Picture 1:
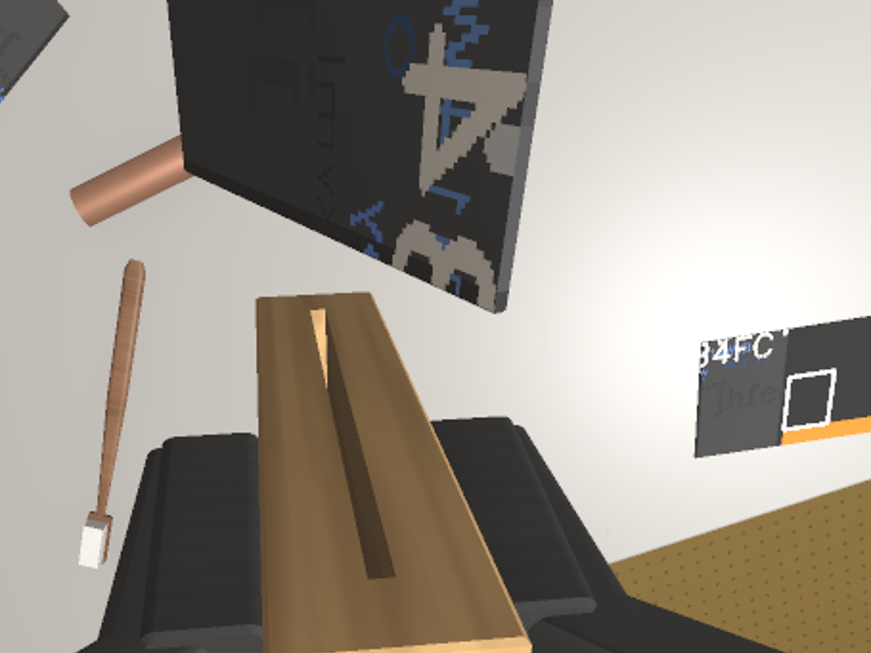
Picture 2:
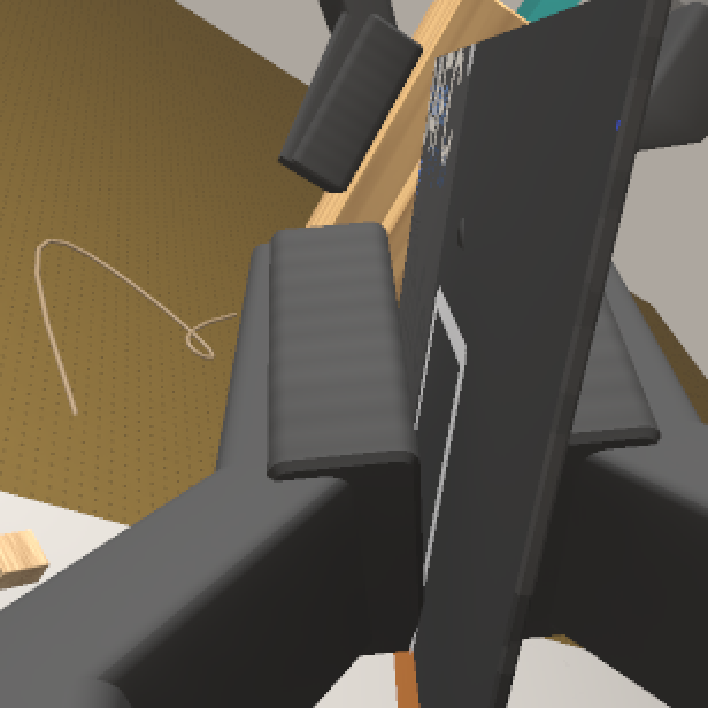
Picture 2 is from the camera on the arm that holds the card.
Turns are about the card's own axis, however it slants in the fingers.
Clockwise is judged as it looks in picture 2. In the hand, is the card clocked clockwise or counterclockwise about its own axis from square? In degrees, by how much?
13° clockwise
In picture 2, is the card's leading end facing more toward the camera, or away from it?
Away
